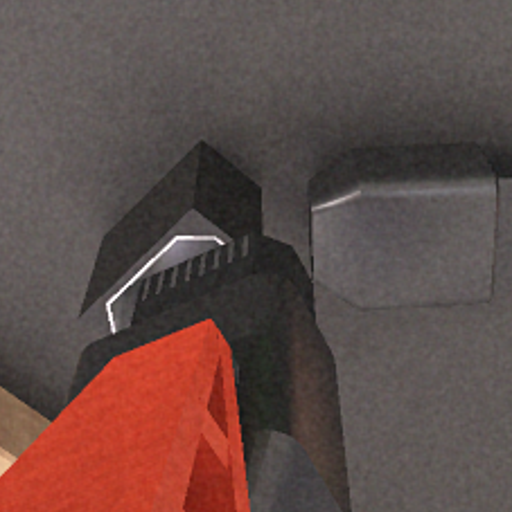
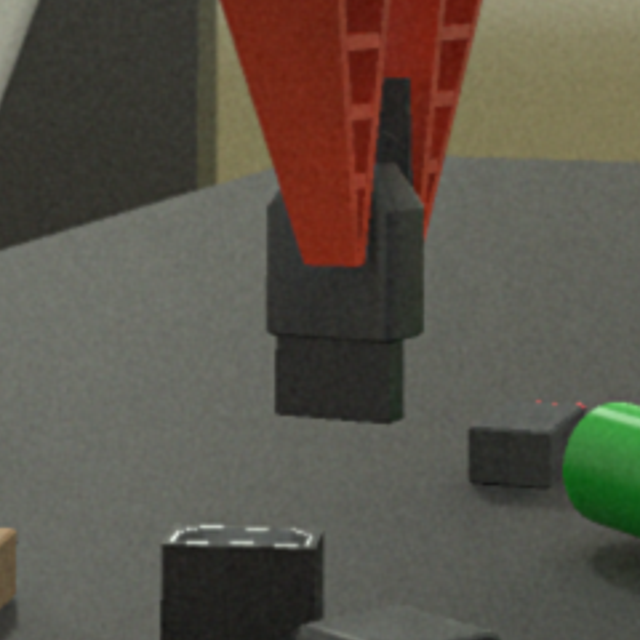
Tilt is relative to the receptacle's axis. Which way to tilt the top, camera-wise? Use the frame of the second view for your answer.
Toward the camera.
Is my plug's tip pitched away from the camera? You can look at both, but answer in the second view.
No.
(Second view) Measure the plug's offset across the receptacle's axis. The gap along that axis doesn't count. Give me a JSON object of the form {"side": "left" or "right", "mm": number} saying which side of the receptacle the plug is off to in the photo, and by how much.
{"side": "right", "mm": 13.6}
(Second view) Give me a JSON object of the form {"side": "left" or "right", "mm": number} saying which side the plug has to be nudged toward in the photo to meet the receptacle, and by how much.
{"side": "left", "mm": 13.6}
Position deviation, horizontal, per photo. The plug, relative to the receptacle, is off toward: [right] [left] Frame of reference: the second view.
Right
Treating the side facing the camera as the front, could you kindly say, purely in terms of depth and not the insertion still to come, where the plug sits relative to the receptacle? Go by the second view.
Behind it
